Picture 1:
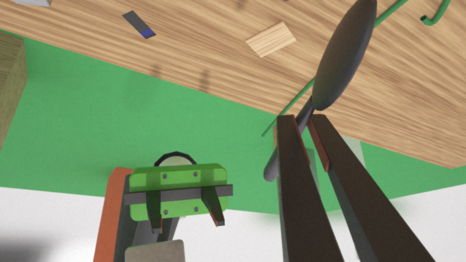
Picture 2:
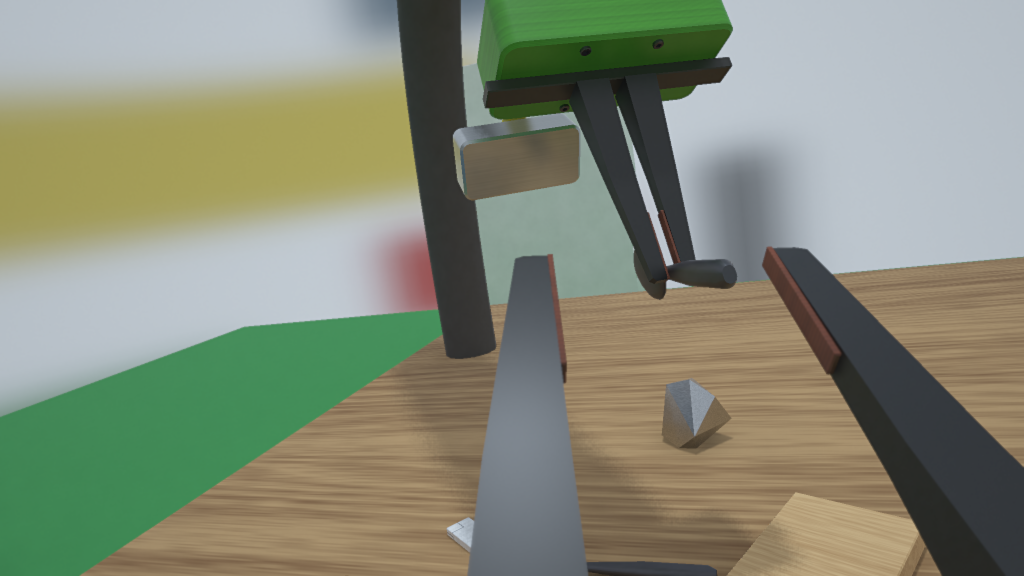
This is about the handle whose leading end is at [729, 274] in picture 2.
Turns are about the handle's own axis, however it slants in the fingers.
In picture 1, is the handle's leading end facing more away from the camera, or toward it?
away

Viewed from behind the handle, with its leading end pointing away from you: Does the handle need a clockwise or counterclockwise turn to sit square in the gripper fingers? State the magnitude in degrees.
10° counterclockwise

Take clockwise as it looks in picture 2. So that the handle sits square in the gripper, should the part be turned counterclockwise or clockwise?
clockwise
